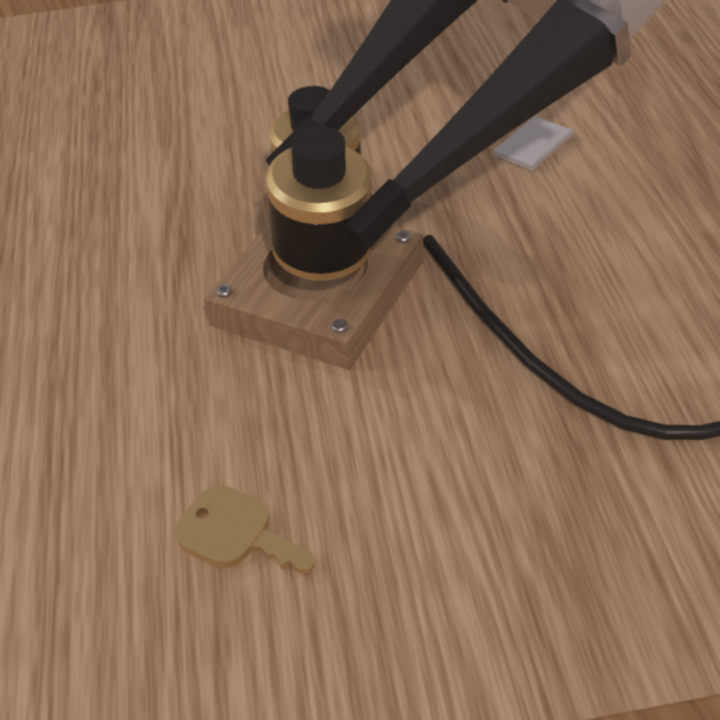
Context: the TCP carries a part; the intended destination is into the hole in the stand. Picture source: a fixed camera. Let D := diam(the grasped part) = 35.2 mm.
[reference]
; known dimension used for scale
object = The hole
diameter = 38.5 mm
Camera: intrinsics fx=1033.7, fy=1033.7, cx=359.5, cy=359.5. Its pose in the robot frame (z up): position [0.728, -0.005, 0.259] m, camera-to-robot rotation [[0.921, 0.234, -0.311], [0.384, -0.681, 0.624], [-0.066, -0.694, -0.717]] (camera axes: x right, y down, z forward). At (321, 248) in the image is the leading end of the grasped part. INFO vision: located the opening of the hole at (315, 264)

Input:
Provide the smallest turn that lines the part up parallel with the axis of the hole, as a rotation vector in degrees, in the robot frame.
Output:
[-3, -6, 0]
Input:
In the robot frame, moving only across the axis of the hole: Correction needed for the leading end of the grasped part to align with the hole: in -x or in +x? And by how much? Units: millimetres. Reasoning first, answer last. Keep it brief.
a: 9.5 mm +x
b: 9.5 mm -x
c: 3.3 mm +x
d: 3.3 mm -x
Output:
Move right ≈ -2.9 mm, along [0.88, 0.48, 0.00]
Move away from the camera ≈ 1.5 mm, along [-0.48, 0.88, 0.00]
x: -2.9 × 0.88 + 1.5 × -0.48 = -3.3 mm
Answer: d
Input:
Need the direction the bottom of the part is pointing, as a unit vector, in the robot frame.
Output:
[-0.10, 0.05, -0.99]
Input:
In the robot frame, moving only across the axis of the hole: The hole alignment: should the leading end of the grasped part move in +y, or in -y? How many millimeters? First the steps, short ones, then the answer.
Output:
Move right ≈ -2.9 mm, along [0.88, 0.48, 0.00]
Move away from the camera ≈ 1.5 mm, along [-0.48, 0.88, 0.00]
y: -2.9 × 0.48 + 1.5 × 0.88 = -0.1 mm
Answer: 0.1 mm -y
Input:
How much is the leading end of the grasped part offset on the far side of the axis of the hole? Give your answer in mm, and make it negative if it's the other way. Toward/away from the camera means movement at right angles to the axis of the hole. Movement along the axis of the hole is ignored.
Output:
-1.5
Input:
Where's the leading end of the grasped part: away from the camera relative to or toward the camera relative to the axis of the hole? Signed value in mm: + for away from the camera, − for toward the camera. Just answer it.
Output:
-1.5
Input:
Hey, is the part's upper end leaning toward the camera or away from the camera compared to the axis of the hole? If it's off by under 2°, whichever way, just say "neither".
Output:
toward
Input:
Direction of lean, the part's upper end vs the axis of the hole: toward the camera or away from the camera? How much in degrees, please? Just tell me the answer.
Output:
5° toward
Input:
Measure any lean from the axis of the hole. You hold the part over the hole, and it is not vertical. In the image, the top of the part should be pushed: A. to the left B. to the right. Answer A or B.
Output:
A
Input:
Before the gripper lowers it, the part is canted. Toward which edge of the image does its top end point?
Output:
Right
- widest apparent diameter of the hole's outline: 105 px
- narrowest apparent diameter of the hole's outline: 68 px
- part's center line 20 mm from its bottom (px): (320, 207)
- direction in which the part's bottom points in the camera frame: [-0.01, 0.63, 0.78]
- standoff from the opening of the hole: 8.1 mm
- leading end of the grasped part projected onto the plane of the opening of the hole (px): (323, 265)
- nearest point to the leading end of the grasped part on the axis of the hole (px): (313, 247)
